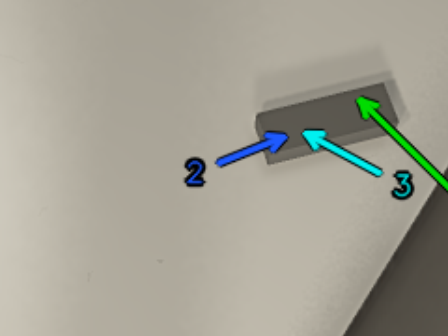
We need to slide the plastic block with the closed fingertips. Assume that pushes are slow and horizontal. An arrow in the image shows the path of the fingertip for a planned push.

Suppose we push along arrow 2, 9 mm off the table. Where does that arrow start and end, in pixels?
From (219, 162) to (283, 137)

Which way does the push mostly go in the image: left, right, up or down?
right

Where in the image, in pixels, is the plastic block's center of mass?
(325, 123)

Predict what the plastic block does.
It slides along with almost no turn.
